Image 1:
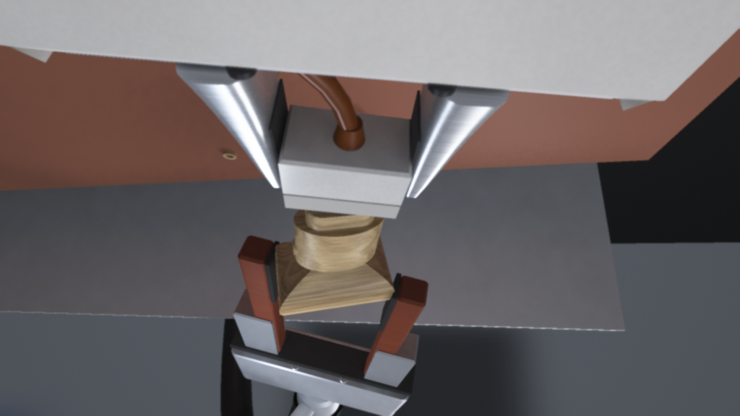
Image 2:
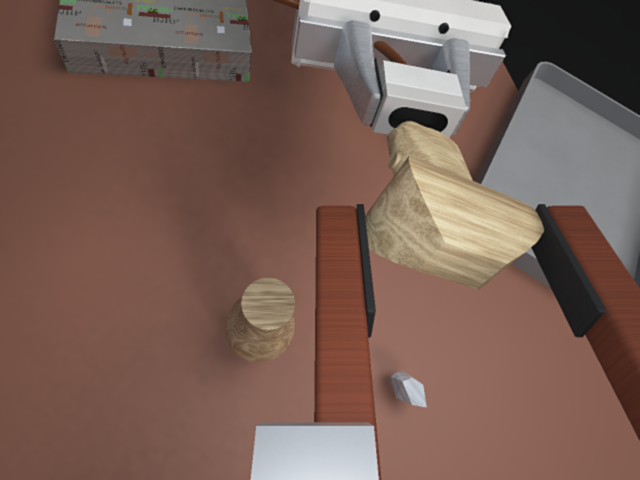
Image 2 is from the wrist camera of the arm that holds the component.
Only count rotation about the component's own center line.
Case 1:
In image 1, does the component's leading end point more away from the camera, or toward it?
Toward
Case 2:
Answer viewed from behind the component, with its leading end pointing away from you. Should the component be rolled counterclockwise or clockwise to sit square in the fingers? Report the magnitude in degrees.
25 degrees counterclockwise
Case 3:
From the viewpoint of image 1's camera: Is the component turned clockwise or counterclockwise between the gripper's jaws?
Counterclockwise
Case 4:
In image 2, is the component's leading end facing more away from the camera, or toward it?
Away
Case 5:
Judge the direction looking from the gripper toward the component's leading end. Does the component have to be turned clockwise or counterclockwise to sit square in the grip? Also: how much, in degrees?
25 degrees counterclockwise
